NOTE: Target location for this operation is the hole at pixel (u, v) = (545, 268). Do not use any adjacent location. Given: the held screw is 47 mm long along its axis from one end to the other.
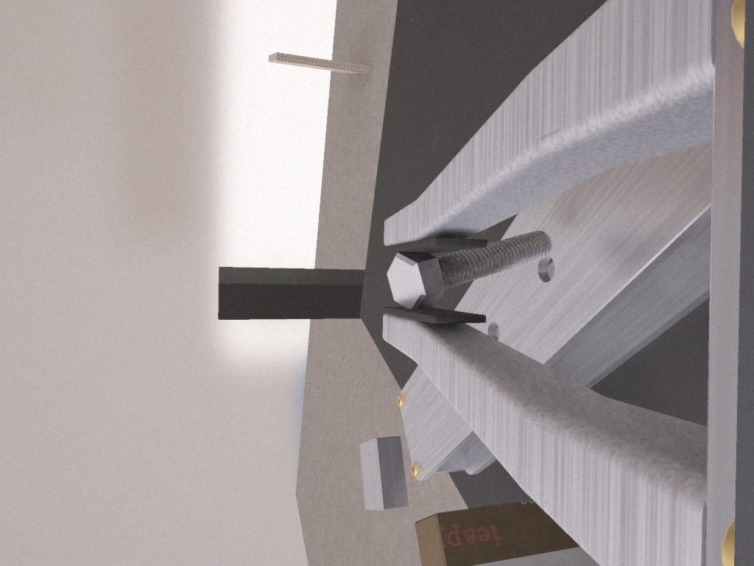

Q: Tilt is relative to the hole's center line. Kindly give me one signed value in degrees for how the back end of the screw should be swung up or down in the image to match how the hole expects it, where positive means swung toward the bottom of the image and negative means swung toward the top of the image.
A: -13°
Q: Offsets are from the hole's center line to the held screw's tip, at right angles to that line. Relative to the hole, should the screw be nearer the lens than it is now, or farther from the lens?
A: Farther
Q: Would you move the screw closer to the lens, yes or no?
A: No
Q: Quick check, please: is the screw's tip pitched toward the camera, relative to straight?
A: No
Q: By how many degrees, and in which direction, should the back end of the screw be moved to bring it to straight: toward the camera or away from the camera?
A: 15°, away from the camera
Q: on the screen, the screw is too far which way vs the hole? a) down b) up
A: b
